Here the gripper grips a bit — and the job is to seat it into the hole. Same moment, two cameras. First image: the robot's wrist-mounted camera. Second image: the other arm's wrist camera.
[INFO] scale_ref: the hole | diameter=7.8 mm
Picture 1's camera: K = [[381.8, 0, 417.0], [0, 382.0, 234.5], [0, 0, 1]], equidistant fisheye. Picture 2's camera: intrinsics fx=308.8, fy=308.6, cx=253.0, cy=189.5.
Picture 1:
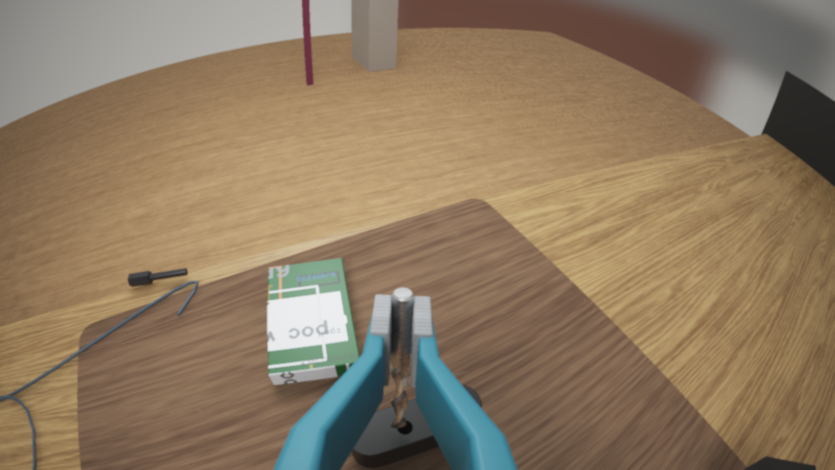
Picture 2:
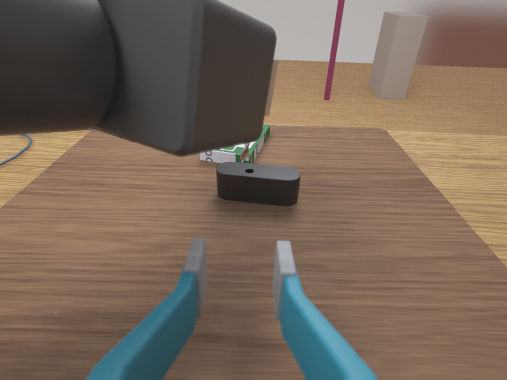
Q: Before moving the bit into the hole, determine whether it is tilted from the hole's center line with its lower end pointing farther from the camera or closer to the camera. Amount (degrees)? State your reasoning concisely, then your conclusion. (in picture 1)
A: If it were straight, the bit would be seen about 20° from end-on
It's seen about 35° from end-on
Its top leans 35 - 20 = 15° farther from the camera, so its lower end points closer to the camera
So: Closer, 15 degrees

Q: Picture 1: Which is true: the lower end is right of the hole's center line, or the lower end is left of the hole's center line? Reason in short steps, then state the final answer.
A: Lower end at (398, 424), hole at (404, 427)
Gap along the axis ≈ 10.6 mm
Pushed straight in, it lands at (398, 432)
Its miss has a component of 6.4 px left
Scale that way ≈ 2.05 px/mm
Offset = 6.4 / 2.05 = 3.1 mm
So: Left
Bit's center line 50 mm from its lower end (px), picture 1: (400, 348)
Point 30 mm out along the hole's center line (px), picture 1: (406, 404)
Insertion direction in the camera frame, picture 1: [-0.05, 0.75, 0.66]
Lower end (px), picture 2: (244, 159)
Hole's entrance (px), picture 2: (249, 170)
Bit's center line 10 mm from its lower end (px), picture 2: (246, 147)
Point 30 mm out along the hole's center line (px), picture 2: (249, 137)
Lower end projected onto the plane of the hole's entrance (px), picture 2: (244, 171)
